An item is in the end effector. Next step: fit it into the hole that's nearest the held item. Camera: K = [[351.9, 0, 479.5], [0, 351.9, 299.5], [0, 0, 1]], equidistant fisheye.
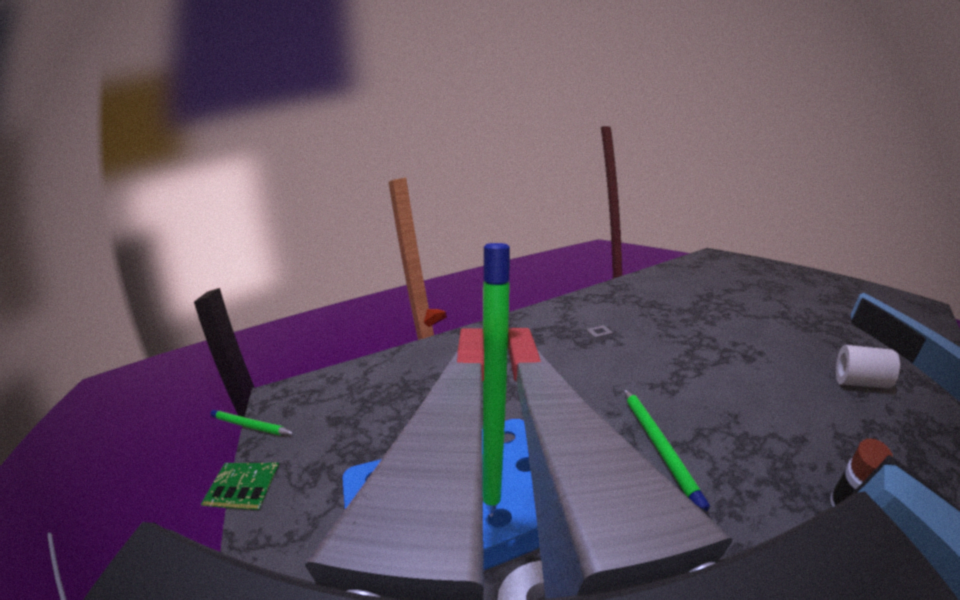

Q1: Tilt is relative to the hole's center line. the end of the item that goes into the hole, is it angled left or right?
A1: left
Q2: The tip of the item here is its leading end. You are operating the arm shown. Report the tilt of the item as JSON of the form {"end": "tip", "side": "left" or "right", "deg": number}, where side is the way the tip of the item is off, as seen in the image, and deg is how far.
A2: {"end": "tip", "side": "left", "deg": 8}
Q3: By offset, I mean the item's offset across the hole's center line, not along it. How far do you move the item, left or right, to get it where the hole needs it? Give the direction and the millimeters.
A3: 4.3 mm right
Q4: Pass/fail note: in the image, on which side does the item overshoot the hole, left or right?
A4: Left
